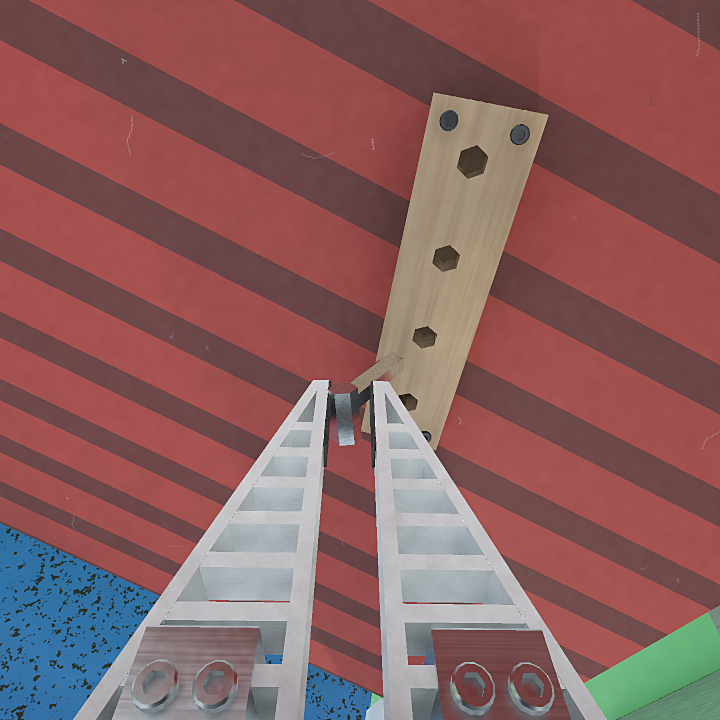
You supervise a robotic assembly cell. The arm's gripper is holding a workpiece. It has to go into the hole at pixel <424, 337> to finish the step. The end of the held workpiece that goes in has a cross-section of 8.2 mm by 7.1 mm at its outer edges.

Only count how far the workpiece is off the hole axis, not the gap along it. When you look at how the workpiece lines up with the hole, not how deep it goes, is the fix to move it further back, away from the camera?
No

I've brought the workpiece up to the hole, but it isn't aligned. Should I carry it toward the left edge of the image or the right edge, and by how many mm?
The right edge, 8 mm

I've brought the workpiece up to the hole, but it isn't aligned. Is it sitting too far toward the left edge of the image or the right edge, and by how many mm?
The left edge, 8 mm

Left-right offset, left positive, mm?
8 mm

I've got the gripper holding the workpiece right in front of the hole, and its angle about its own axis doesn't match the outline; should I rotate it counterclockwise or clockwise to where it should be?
Rotate it 17° clockwise.

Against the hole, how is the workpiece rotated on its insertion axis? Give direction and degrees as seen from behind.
Anticlockwise 17°

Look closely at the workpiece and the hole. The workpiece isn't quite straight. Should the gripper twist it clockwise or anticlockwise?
clockwise

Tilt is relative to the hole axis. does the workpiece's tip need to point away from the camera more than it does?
no

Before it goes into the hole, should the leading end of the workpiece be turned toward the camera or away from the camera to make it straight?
toward

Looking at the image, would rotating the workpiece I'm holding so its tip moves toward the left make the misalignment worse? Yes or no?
No

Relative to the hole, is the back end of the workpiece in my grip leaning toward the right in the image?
No

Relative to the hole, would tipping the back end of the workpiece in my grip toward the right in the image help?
Yes
